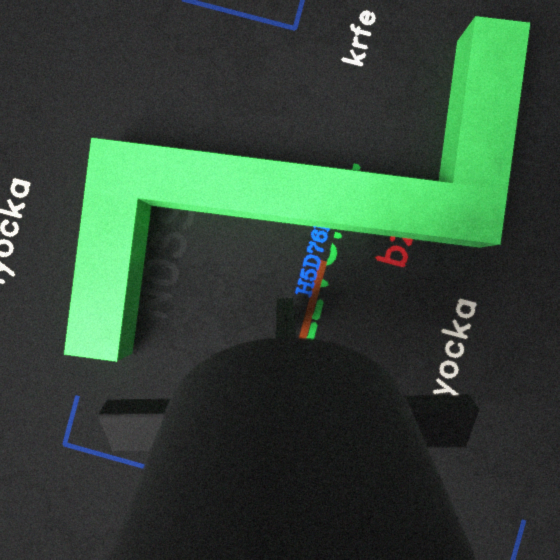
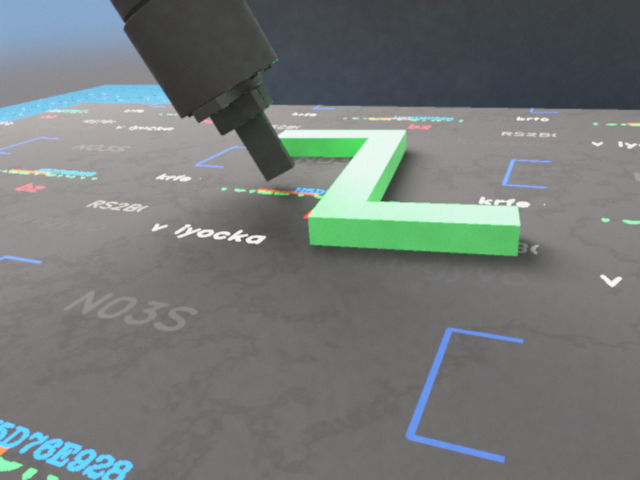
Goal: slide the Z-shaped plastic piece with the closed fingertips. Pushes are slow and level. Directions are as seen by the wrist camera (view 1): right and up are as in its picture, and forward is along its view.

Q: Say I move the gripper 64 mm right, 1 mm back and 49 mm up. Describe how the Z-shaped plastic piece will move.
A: It slides, and turns counterclockwise by about 10° (seen from above).

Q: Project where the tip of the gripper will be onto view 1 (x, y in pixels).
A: (439, 200)

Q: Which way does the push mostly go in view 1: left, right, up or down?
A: right

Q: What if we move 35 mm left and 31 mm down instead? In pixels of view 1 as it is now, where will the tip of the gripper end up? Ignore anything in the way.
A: (200, 390)

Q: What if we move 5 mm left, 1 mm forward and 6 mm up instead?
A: (272, 302)
